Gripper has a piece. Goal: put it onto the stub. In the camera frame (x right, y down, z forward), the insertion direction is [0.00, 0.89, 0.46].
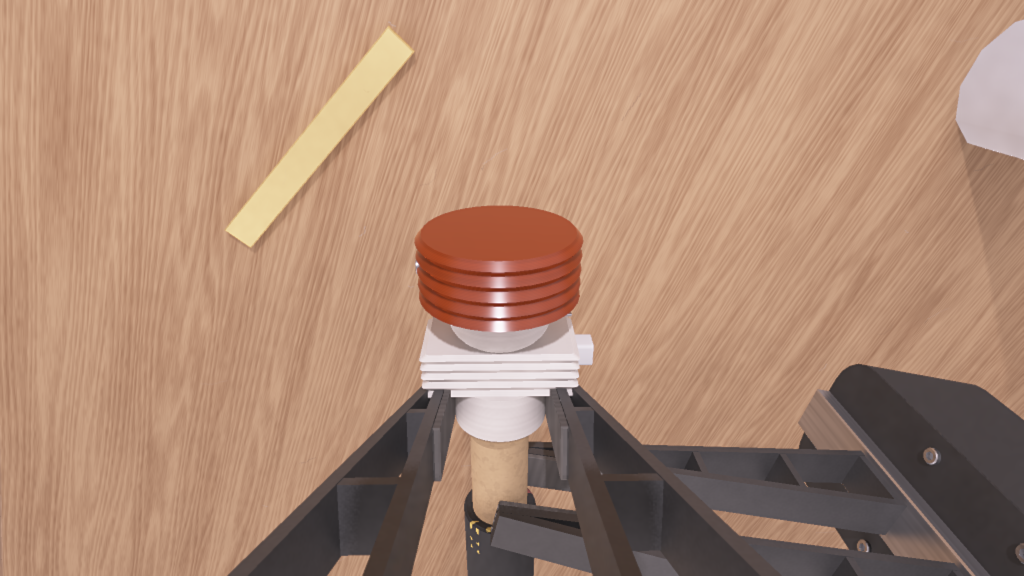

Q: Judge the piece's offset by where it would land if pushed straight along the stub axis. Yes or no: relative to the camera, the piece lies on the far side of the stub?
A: Yes
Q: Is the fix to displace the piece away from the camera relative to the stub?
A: No
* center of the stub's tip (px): (499, 428)
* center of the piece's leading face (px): (500, 411)
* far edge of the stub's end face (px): (499, 410)
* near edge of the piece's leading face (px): (500, 442)
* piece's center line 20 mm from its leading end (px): (499, 345)
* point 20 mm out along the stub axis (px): (498, 360)
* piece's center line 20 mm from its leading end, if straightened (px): (499, 345)
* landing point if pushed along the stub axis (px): (500, 413)
